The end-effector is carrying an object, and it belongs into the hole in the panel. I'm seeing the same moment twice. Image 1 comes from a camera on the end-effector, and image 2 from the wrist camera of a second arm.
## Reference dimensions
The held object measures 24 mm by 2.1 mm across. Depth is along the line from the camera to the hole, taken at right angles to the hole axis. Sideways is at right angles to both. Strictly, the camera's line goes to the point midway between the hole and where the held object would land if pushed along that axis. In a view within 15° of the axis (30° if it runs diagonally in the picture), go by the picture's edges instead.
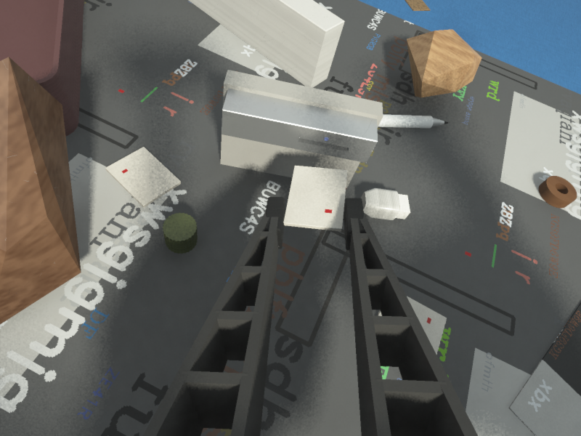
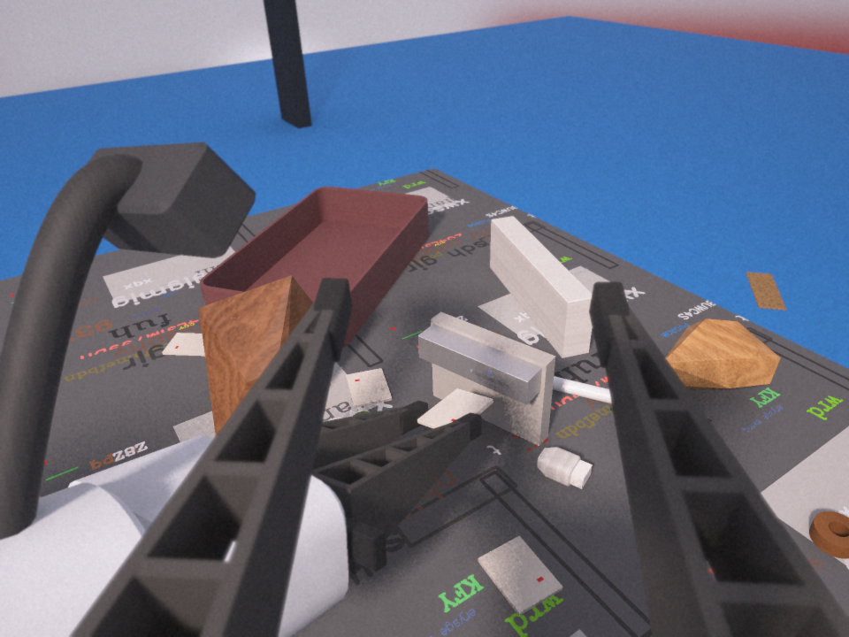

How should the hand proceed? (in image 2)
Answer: Tilt the object's back end 3° down in the image, pivoting on its leading end. Turn it 13° clockwise, as seen from its back end. Move the object 1.1 mm up in the image and 2.1 mm towards the camera. Then push it straight in.
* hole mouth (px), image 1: (324, 144)
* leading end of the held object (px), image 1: (320, 169)
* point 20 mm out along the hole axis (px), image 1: (321, 177)
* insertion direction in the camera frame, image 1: [0.09, -0.83, 0.55]
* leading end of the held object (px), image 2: (475, 395)
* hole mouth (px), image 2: (489, 378)
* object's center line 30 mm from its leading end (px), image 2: (437, 425)
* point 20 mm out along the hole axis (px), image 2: (467, 398)
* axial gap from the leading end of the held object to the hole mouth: 12.9 mm
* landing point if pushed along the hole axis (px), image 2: (488, 382)
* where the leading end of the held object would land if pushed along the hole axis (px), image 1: (322, 148)
